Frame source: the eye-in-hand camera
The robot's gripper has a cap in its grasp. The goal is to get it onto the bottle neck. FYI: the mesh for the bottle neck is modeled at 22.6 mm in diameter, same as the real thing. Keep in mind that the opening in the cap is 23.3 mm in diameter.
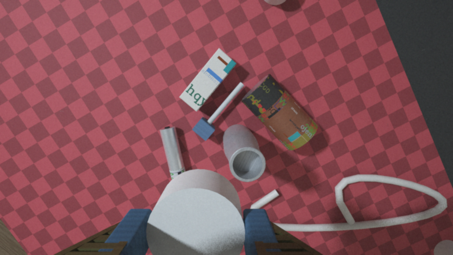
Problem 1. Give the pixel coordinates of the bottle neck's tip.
[247, 165]

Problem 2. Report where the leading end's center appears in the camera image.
[200, 207]

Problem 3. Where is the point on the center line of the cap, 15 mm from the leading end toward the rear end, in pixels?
[196, 233]

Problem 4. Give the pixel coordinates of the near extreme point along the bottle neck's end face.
[245, 148]

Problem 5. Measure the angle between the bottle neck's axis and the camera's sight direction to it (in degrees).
19°

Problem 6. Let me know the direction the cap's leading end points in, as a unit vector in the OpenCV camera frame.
[0.00, -0.16, 0.99]

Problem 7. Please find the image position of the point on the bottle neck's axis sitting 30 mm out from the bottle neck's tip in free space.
[254, 184]

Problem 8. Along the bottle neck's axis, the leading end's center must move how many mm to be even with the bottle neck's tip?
63.0 mm

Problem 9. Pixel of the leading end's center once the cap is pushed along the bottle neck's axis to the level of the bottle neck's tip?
[208, 156]

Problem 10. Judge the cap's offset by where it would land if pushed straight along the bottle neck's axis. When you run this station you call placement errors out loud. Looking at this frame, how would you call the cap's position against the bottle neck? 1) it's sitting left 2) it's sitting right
1

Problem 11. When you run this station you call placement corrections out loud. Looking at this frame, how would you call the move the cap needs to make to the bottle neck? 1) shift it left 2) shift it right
2

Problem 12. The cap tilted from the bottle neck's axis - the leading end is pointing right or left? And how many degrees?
0°

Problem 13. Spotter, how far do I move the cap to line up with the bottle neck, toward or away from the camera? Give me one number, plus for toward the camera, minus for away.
-8.1 mm

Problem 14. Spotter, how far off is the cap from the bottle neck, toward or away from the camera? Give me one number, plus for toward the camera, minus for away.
+8.1 mm

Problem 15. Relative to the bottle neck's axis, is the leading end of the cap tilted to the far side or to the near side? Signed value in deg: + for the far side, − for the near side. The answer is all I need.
0
